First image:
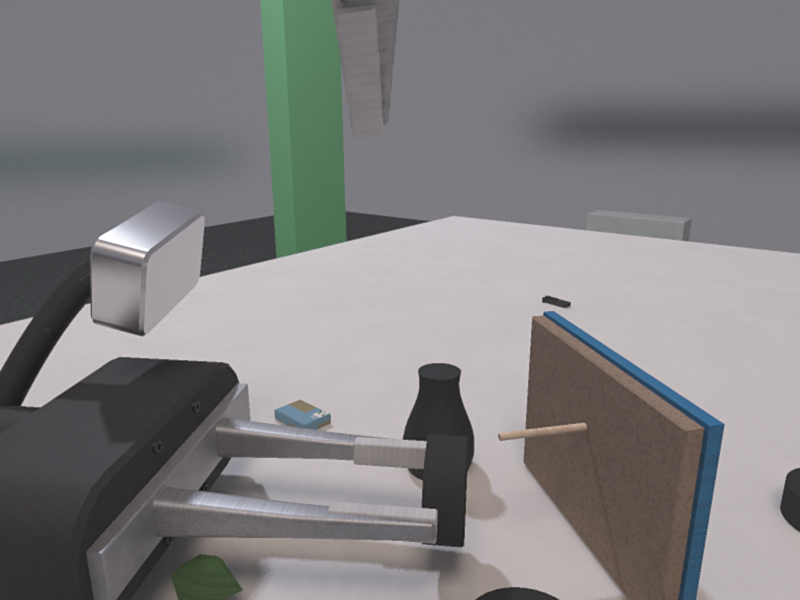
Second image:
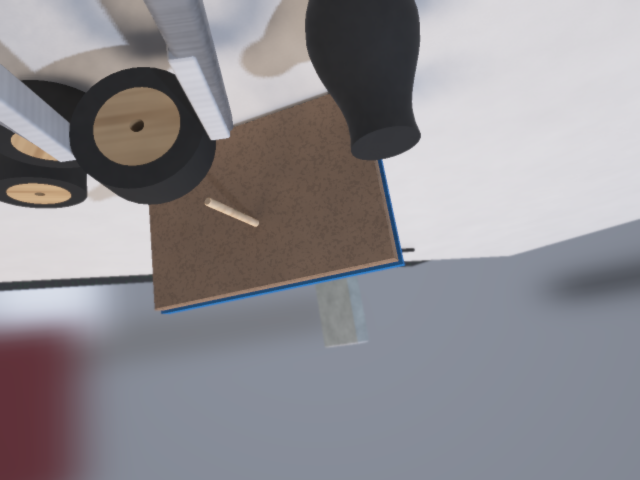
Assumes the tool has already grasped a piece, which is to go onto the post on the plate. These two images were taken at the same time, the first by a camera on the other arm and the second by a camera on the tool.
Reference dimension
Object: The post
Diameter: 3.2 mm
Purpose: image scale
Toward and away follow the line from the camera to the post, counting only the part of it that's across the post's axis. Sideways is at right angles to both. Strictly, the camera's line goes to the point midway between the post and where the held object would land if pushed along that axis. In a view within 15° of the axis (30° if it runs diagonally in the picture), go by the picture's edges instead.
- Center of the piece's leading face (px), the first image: [466, 491]
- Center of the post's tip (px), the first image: [499, 436]
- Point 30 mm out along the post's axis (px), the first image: [426, 445]
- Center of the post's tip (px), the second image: [207, 201]
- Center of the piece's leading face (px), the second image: [156, 148]
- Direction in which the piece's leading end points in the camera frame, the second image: [0.00, 0.24, 0.97]
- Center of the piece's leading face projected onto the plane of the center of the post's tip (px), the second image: [185, 164]
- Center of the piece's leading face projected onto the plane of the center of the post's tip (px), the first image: [504, 485]
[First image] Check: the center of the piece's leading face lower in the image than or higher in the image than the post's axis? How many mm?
Lower, 18.8 mm
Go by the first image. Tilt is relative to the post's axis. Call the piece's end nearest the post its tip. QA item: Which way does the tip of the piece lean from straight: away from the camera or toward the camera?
The tip leans 16° toward the camera.
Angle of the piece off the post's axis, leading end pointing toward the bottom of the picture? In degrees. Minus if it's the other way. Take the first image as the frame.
11
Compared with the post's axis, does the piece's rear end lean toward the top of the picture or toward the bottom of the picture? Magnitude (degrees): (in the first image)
Up, 11°
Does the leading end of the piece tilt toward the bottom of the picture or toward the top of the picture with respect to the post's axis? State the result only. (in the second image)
Down
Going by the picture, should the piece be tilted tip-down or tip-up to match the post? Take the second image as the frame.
tip-up
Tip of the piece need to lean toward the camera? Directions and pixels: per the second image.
Yes
